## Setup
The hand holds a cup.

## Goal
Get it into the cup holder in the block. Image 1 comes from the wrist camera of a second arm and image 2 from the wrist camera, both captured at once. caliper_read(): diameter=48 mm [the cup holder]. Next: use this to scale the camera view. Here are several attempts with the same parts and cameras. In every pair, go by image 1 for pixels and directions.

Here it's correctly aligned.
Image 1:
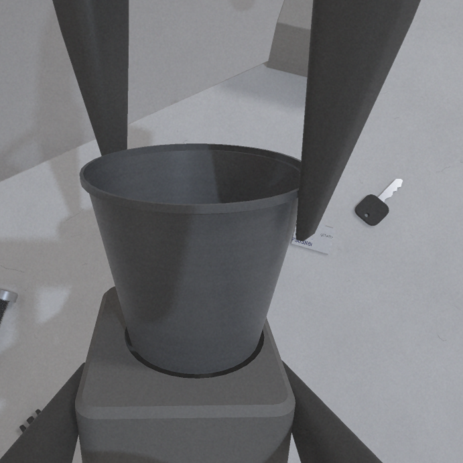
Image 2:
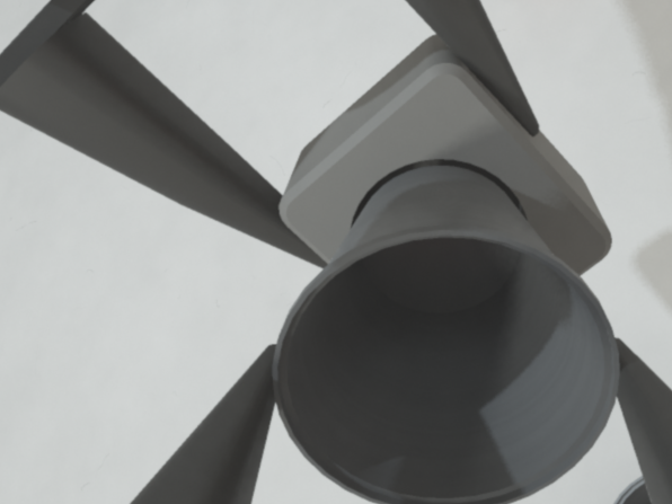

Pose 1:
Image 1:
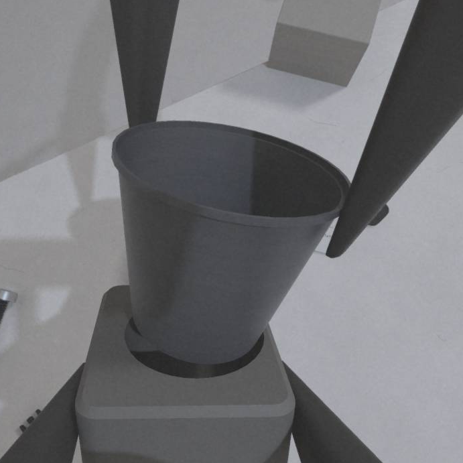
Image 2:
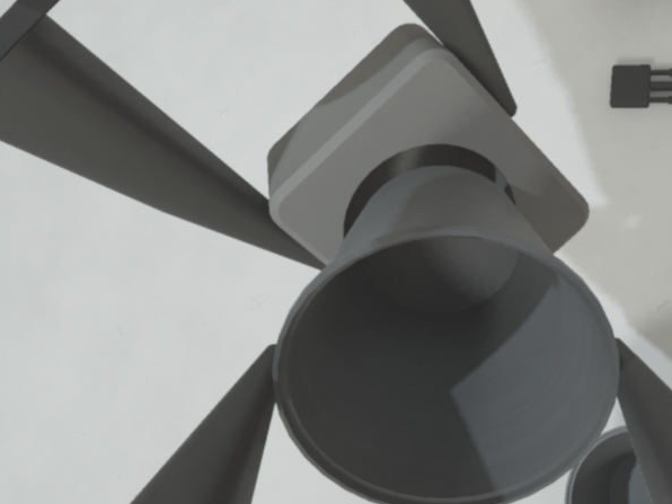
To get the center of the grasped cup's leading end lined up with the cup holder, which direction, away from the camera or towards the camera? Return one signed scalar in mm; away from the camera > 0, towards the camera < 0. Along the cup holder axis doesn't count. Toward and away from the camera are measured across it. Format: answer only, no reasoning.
-2.6
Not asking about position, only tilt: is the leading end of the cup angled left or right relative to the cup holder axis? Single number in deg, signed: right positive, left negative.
-10
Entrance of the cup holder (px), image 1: [193, 330]
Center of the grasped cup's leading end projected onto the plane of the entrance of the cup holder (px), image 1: [195, 326]

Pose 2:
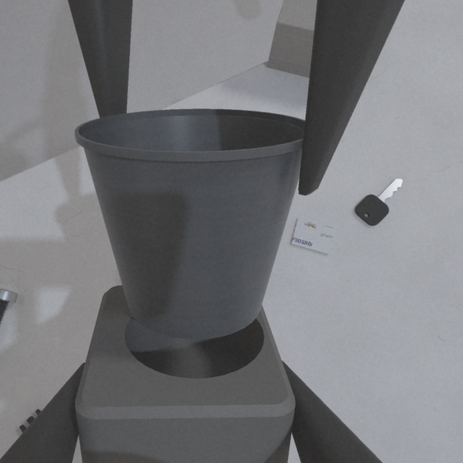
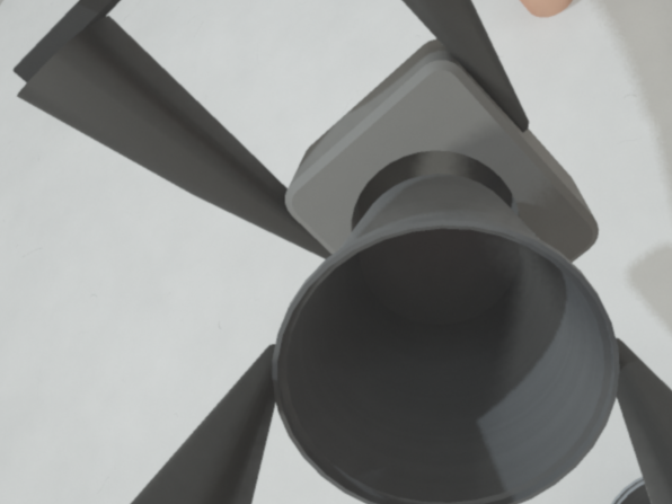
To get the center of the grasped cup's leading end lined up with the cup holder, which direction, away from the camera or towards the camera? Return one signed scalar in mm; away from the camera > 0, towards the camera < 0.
-1.0
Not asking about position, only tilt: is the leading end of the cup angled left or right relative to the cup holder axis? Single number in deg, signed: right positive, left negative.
0
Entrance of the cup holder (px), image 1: [193, 330]
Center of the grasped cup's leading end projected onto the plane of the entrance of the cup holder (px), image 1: [193, 329]

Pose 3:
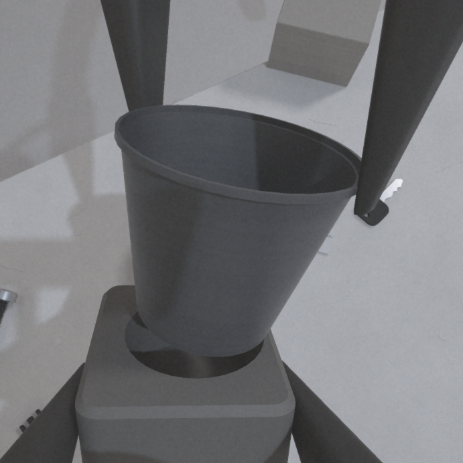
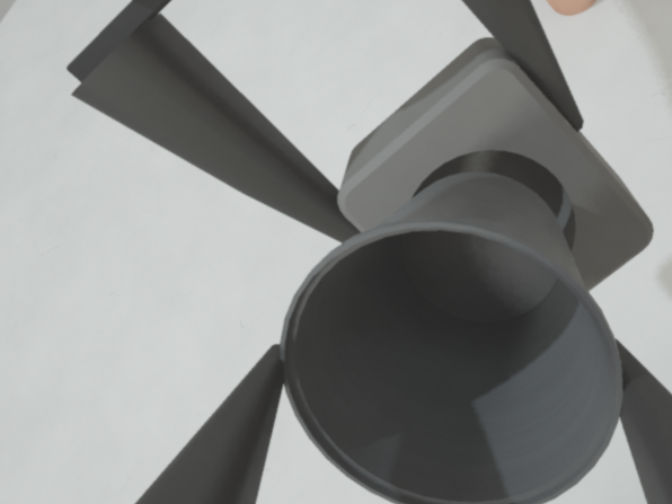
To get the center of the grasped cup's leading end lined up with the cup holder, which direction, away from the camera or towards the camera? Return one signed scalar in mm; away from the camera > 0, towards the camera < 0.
1.6
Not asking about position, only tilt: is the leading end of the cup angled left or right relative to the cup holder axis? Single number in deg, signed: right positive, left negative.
-9
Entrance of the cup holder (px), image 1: [193, 330]
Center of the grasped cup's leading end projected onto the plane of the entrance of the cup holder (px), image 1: [202, 333]

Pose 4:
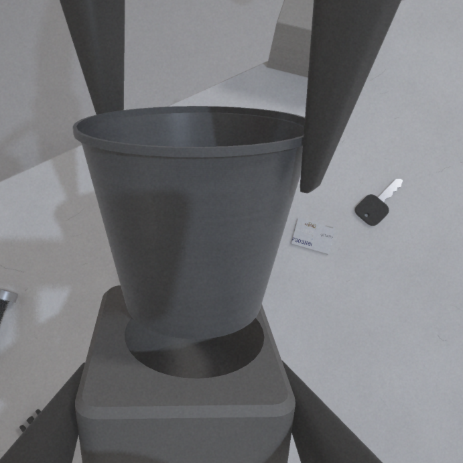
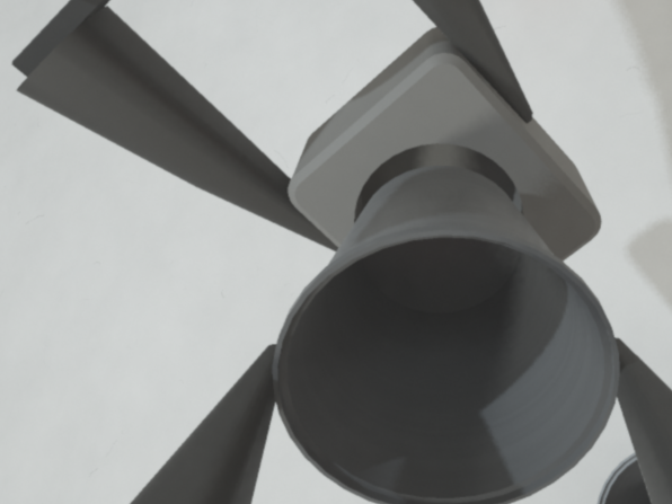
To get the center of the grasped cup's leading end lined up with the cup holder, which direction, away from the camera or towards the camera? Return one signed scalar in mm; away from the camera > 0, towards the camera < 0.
0.6
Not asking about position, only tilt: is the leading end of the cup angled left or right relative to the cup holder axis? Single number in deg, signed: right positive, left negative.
0
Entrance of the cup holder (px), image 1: [193, 330]
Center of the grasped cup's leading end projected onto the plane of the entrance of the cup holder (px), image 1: [192, 331]
